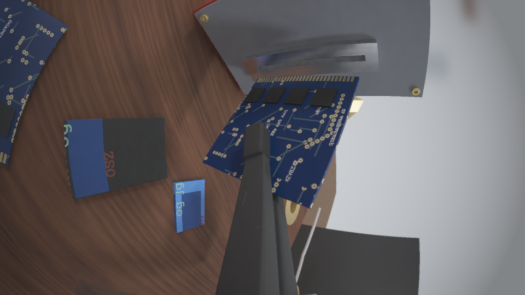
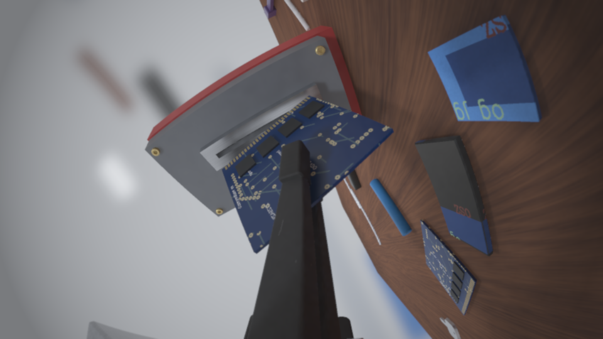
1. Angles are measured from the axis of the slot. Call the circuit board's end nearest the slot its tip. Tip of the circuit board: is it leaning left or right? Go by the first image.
Right.

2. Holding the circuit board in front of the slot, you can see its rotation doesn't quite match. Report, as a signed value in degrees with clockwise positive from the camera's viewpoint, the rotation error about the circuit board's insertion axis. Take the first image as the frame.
-5 degrees

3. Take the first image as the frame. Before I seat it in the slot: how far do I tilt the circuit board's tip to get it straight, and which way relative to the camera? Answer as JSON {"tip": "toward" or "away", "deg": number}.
{"tip": "away", "deg": 10}

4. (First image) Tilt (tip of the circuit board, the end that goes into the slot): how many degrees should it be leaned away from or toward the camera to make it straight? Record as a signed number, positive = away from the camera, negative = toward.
10°

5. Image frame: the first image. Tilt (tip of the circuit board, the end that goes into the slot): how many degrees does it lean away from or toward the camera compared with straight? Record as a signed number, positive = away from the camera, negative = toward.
-10°

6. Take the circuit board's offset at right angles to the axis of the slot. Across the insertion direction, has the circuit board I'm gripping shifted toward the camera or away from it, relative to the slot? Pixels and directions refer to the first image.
It has shifted away from the camera.
